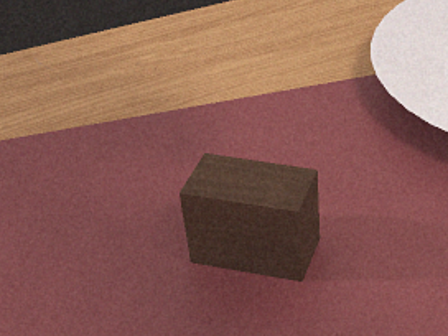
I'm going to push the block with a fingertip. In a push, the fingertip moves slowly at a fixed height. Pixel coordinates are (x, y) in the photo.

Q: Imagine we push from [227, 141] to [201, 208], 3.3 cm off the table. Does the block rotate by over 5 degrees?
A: Yes
